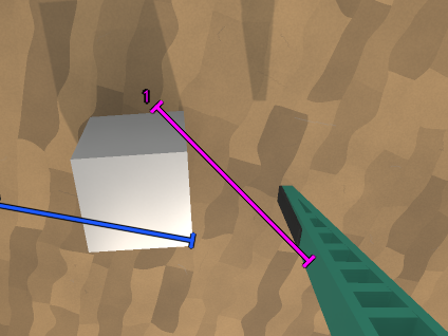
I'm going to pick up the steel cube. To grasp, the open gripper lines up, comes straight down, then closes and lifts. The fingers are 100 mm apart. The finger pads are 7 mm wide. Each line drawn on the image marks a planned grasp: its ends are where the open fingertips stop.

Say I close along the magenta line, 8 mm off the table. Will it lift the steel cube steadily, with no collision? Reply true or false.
false
